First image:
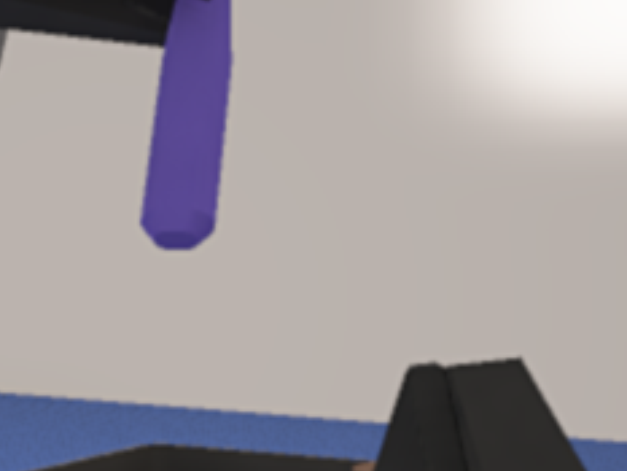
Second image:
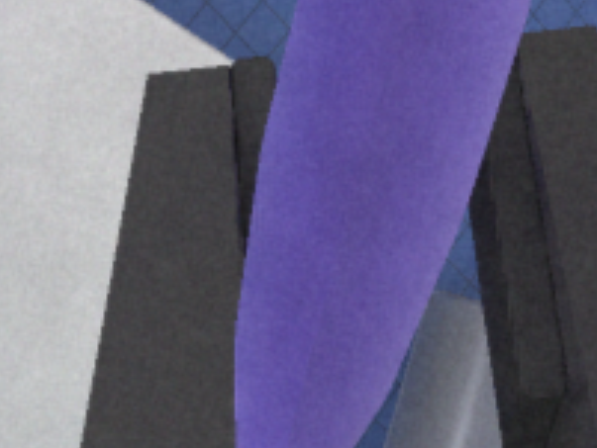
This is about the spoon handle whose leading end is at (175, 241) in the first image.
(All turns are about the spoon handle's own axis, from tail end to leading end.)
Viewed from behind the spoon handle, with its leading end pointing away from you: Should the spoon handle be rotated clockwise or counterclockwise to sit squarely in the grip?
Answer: counterclockwise
